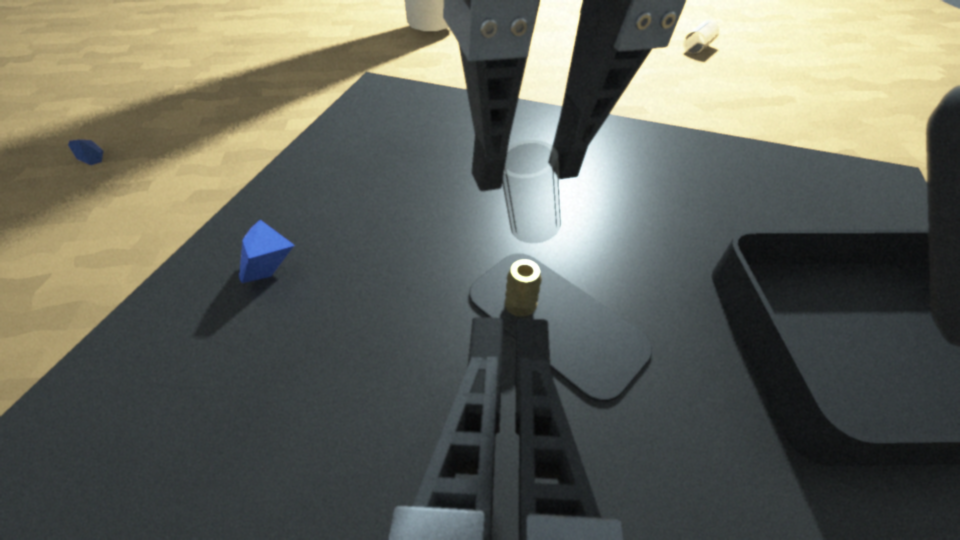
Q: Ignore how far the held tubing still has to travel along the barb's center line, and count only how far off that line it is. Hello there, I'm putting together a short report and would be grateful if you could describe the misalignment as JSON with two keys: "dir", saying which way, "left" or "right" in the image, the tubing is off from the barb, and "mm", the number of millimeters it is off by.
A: {"dir": "right", "mm": 2}
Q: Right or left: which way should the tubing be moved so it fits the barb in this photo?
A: left
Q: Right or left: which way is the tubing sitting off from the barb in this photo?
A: right
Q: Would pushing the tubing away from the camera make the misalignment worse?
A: No
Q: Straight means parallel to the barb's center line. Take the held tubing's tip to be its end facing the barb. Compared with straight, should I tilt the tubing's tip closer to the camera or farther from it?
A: Closer to the camera.
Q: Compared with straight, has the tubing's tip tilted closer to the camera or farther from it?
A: Farther from the camera.
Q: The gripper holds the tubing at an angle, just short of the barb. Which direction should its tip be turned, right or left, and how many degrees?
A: Left, 10 degrees
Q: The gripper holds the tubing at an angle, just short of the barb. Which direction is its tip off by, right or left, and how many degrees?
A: Right, 10 degrees
